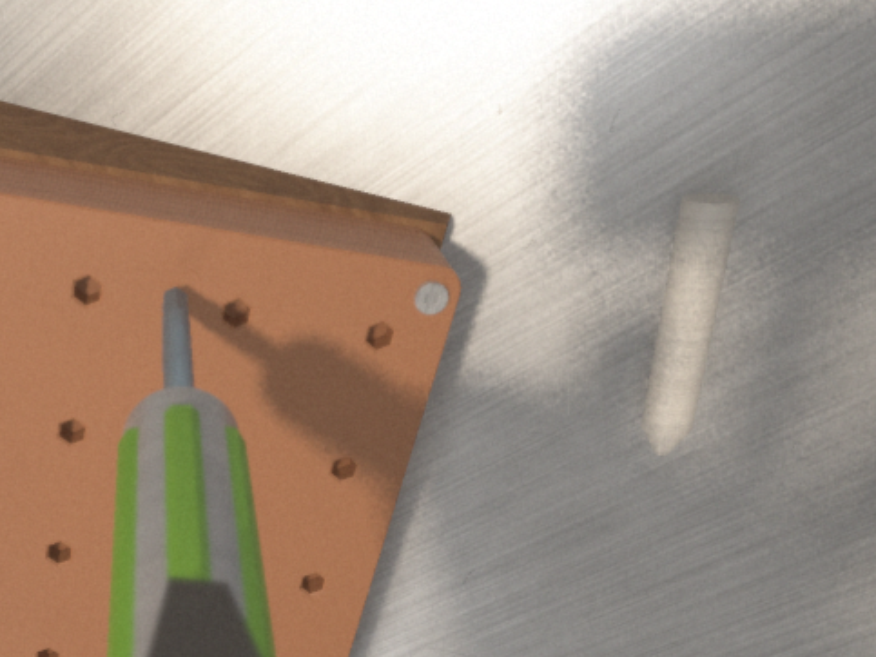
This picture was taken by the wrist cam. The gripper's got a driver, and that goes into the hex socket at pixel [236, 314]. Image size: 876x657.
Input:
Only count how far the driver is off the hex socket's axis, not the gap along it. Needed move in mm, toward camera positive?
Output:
-6 mm
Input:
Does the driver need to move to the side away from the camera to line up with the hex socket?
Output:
Yes
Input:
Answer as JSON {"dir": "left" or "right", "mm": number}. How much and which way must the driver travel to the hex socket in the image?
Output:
{"dir": "right", "mm": 11}
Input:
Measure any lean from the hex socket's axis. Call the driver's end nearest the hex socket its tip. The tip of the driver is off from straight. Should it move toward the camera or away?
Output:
away
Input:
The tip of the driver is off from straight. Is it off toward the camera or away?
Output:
toward
